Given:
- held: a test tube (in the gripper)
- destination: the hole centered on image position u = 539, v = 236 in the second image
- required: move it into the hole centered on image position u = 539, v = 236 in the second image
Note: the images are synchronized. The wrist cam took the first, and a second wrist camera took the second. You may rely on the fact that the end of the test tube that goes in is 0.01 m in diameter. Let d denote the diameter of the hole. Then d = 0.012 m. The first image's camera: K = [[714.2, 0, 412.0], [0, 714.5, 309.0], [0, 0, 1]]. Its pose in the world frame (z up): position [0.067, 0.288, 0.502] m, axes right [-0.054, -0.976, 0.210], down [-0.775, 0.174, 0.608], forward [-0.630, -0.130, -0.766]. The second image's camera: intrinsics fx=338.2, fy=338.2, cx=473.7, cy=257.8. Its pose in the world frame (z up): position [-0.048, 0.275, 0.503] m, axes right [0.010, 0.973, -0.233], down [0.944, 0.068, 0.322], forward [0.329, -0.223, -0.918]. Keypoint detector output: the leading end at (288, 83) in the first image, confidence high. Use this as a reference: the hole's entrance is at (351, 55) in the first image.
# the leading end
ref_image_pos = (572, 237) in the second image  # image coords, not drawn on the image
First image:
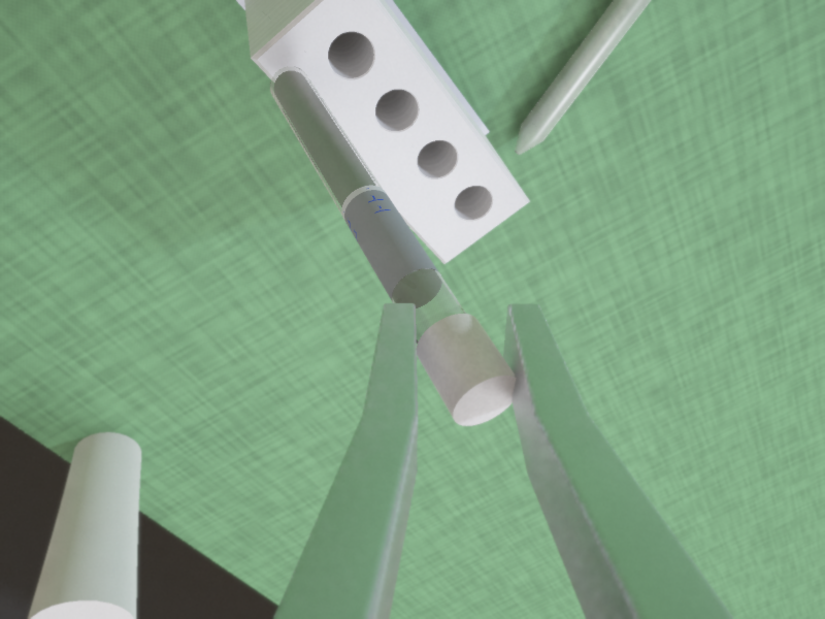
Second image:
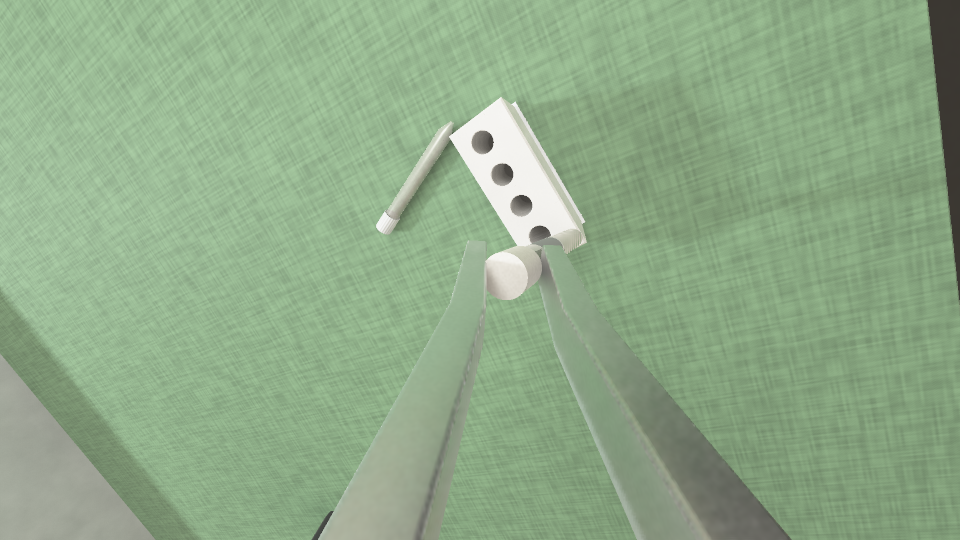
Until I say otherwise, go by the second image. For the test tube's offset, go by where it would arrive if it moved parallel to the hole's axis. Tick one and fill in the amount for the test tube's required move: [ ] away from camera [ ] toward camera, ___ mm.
Away from camera, 2 mm
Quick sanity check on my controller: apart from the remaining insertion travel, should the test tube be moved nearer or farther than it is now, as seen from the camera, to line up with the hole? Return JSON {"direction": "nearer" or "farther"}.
{"direction": "farther"}
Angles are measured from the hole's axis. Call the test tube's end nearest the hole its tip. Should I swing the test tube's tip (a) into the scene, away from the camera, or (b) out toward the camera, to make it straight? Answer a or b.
b
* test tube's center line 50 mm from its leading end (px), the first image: (362, 202)
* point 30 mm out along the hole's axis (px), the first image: (370, 100)
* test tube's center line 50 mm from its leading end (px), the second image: (551, 249)
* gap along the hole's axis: 8 mm
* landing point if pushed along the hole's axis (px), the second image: (572, 234)
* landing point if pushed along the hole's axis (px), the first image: (286, 72)
